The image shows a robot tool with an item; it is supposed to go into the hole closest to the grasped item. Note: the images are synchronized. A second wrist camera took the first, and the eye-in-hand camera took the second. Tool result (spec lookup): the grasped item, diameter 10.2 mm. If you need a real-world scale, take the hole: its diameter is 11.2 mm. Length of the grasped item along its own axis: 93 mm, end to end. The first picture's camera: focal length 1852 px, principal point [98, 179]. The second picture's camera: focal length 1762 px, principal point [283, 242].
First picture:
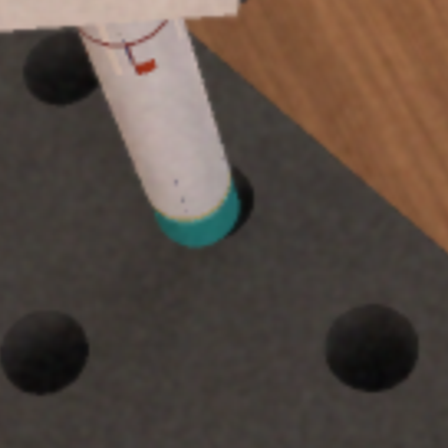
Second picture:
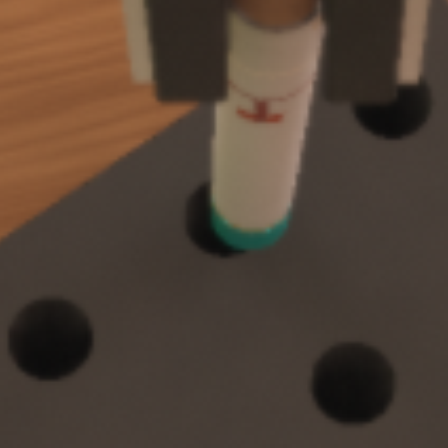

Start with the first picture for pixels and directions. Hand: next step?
Shift the item 2 mm to the right and 3 mm further from the camera. Then slide it straight in.
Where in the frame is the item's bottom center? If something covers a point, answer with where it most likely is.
[198, 211]
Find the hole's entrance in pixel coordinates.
[209, 200]
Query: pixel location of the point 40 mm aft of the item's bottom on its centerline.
[145, 64]
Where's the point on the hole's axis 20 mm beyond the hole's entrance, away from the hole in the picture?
[187, 130]
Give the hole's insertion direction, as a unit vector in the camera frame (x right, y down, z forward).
[0.19, 0.42, 0.89]
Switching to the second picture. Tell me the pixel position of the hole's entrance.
[225, 216]
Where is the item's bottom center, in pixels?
[249, 215]
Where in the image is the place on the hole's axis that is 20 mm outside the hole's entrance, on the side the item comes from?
[224, 167]
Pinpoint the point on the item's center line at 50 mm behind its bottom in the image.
[266, 69]
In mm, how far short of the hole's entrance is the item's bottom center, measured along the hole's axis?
4 mm
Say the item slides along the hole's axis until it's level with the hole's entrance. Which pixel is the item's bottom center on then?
[249, 225]
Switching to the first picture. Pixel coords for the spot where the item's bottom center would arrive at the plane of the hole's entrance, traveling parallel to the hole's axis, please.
[203, 225]
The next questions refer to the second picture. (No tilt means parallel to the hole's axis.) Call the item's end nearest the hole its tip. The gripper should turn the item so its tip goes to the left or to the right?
So the tip goes to the right.
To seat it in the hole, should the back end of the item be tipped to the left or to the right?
left
